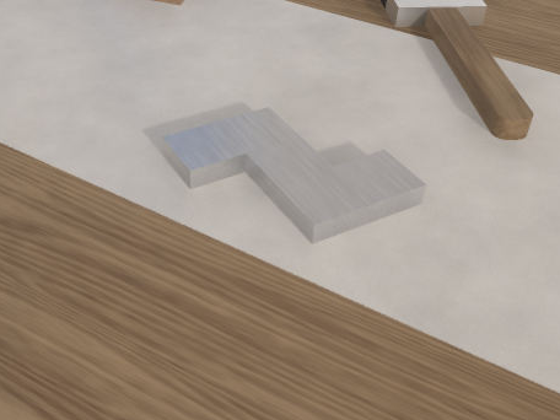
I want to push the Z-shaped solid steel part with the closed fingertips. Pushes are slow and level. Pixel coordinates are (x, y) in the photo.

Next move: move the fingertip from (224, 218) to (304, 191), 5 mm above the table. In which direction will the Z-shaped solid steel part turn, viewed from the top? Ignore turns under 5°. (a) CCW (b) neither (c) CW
a
